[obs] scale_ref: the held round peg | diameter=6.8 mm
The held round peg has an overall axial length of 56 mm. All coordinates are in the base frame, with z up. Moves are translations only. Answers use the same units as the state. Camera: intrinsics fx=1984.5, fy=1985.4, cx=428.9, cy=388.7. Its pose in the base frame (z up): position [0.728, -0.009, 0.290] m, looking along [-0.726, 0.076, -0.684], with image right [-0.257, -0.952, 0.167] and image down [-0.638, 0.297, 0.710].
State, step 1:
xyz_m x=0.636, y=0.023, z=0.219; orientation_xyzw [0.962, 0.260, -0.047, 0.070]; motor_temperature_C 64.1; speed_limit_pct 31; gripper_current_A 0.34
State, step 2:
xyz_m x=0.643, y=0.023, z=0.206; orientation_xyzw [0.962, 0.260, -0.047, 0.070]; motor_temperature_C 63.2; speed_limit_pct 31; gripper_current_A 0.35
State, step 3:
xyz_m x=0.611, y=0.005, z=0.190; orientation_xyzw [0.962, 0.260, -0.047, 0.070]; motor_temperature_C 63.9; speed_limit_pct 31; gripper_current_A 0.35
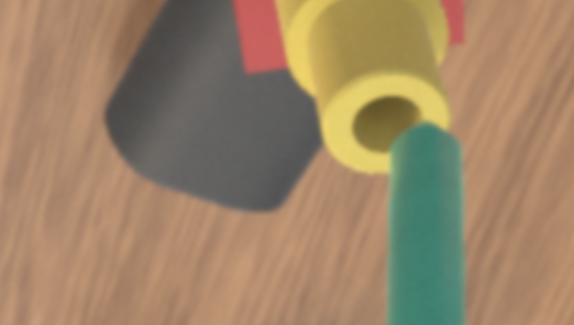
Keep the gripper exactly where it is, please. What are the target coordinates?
x=0.611, y=0.005, z=0.190
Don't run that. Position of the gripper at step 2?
x=0.643, y=0.023, z=0.206
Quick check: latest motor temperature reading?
63.9 C
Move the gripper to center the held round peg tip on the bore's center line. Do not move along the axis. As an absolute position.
x=0.609, y=0.009, z=0.190
